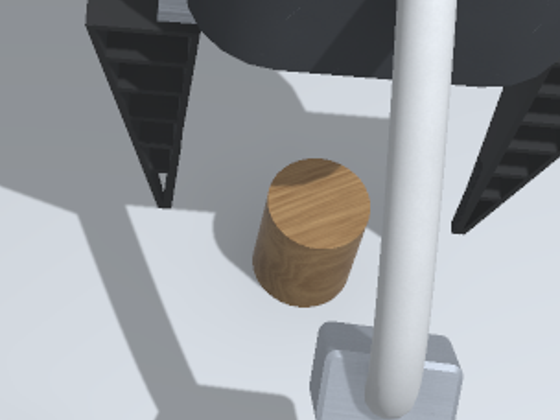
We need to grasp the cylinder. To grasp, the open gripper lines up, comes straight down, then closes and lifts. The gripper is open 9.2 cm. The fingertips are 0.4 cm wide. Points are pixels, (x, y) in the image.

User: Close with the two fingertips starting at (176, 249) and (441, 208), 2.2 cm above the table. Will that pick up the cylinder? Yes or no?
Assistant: Yes
